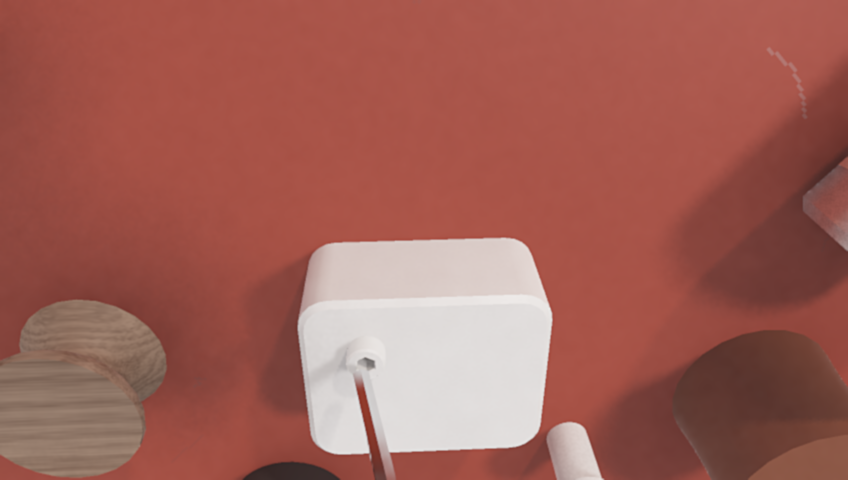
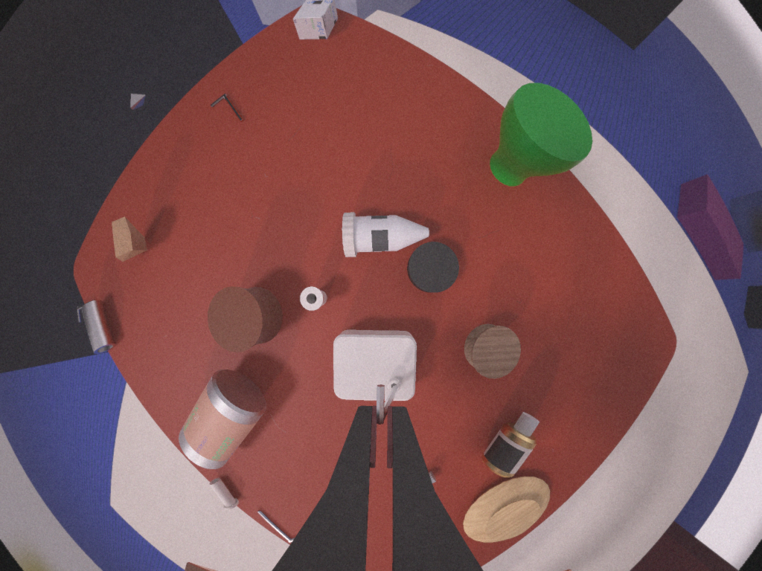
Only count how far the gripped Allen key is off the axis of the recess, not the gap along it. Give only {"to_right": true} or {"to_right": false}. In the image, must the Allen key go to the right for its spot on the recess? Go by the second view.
{"to_right": false}
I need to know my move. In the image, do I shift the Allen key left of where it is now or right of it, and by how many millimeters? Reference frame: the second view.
Left of it, 0.9 mm
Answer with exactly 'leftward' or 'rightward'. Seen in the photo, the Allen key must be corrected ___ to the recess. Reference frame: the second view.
leftward
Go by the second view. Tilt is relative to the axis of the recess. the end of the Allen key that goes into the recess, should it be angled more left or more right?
left
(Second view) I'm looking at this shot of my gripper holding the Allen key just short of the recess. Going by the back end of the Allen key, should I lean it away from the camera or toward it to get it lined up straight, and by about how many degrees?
Away from the camera, 1.7°
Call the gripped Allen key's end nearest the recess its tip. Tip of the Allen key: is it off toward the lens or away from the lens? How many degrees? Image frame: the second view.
Away from the lens, 1.7°
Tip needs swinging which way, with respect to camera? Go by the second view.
Toward the camera.
